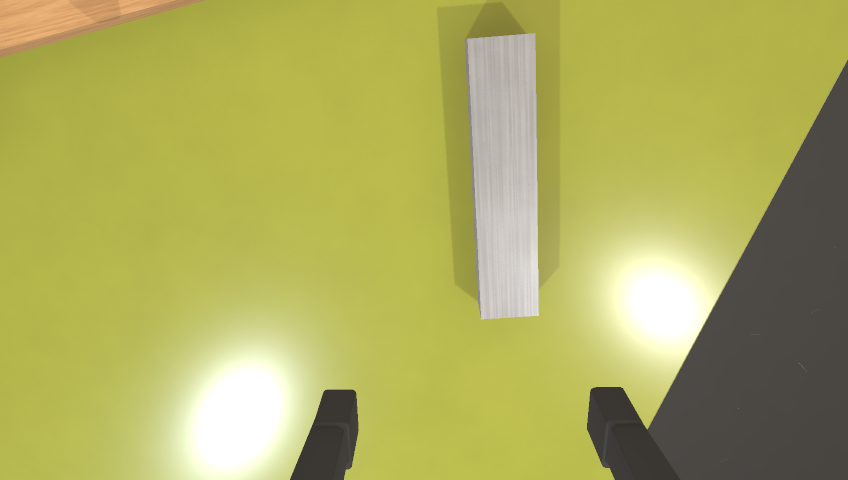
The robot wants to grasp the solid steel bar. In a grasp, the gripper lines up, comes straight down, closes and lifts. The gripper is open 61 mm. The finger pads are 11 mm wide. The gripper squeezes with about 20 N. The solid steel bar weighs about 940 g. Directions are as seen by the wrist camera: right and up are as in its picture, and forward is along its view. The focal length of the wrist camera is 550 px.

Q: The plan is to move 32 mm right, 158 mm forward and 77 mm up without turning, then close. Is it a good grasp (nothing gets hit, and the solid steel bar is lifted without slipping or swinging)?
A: Yes

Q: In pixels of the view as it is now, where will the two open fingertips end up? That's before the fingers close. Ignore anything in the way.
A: [449, 182] and [560, 180]

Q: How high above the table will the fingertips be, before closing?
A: 10 mm

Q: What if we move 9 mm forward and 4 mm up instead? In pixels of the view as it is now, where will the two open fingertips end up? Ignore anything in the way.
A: [361, 387] and [578, 385]

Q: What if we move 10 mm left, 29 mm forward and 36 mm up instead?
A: [336, 270] and [528, 268]

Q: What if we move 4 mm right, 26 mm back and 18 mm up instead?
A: [363, 365] and [643, 362]

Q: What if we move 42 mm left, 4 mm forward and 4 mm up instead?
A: [205, 392] and [428, 390]

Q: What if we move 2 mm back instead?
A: [356, 413] and [590, 411]
